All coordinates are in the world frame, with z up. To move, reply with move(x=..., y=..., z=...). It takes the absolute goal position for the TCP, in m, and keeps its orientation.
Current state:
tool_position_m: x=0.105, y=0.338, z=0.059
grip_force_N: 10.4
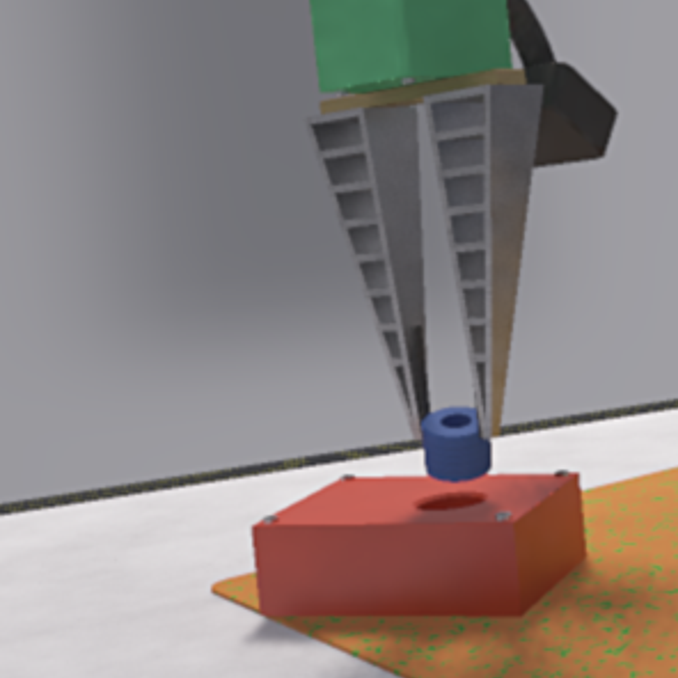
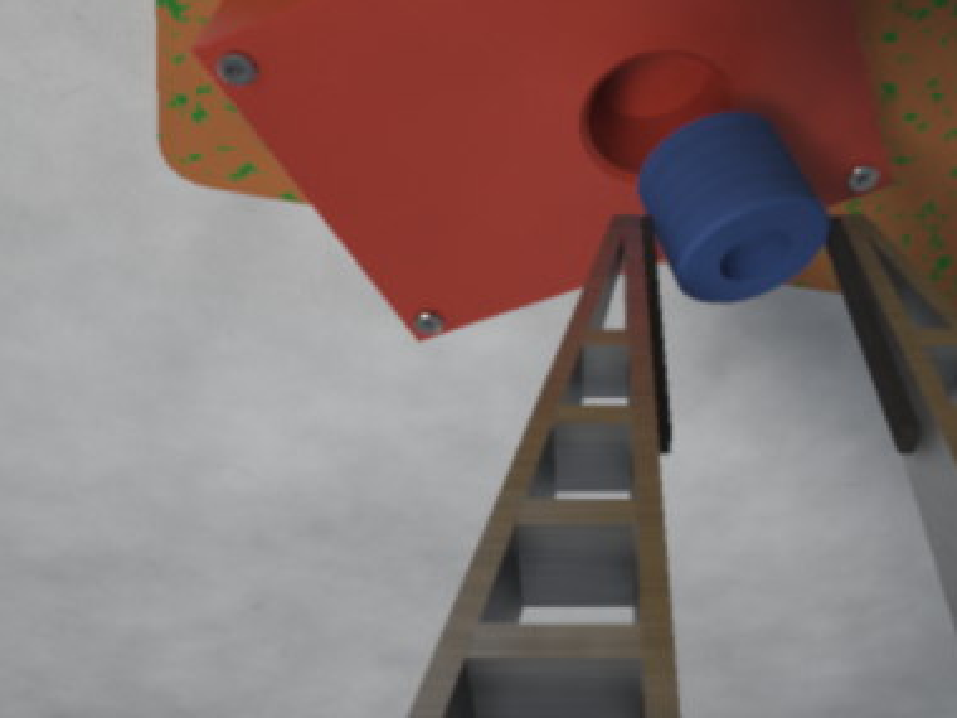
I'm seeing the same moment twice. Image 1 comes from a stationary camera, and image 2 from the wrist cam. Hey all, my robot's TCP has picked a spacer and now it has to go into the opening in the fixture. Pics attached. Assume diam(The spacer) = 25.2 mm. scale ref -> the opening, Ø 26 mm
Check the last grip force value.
10.4 N
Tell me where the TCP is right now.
x=0.105, y=0.338, z=0.059
